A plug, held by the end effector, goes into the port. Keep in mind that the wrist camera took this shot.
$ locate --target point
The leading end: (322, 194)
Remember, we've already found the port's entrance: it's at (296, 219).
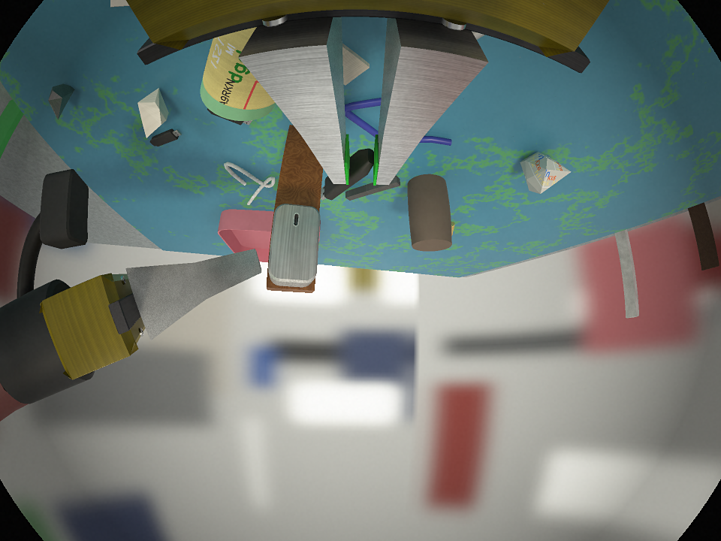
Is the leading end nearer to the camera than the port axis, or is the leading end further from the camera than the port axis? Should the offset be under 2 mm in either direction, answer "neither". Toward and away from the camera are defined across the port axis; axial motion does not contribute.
further
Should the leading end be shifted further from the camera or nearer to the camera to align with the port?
nearer
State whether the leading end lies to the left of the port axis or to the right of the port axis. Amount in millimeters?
11.5 mm right
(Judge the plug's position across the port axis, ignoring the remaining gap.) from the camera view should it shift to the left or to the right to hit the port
to the left
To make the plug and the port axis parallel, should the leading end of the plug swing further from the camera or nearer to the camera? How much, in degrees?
5.8° further
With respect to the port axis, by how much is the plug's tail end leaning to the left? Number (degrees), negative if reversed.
-19.9
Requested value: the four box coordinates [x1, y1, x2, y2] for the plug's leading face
[320, 187, 324, 200]
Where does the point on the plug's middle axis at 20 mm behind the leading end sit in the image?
(342, 178)
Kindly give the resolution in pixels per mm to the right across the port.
1.5
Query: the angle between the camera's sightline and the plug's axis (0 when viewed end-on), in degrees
40.9
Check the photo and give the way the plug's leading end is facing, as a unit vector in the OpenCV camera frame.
[-0.62, 0.19, 0.76]
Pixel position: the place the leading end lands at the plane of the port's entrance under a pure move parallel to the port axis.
(314, 215)
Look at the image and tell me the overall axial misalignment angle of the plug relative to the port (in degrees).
20.7
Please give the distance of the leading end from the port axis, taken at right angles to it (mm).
13.4
